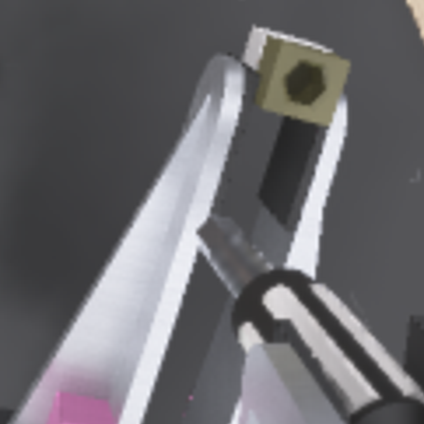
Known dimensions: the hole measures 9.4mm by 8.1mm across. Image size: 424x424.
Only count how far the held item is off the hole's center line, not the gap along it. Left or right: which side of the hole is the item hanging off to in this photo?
left

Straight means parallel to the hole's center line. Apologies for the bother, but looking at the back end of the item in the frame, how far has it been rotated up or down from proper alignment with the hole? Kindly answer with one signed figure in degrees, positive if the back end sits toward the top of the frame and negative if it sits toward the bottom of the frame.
-3°

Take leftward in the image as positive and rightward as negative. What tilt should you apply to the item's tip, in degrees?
-5°

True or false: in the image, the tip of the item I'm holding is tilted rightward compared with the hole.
False

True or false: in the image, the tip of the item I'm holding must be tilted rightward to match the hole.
True

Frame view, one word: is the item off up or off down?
down
